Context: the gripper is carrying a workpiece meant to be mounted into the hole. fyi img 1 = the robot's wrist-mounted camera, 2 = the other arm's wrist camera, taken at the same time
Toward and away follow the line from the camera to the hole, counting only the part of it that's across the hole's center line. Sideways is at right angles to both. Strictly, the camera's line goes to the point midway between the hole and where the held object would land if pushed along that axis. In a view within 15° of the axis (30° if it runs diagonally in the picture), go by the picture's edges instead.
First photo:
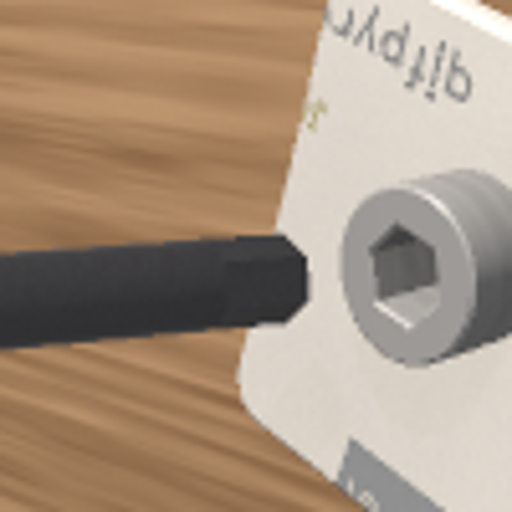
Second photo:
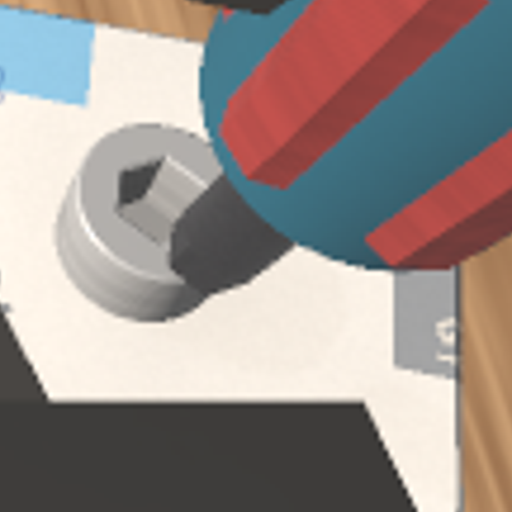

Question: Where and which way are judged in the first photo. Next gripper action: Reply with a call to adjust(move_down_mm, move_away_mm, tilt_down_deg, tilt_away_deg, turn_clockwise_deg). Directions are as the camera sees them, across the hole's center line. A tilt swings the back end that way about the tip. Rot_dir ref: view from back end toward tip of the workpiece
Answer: adjust(2.6, -8.2, 8, -8, 0)
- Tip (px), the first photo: (289, 278)
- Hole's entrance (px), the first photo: (403, 276)
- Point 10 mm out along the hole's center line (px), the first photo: (334, 296)
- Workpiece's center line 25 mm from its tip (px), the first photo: (62, 297)
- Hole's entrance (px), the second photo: (162, 199)
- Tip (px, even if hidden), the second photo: (208, 254)
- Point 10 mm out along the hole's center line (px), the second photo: (187, 155)
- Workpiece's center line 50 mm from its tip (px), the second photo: (367, 108)
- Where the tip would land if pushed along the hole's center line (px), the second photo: (190, 282)
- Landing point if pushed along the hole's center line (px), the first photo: (335, 265)
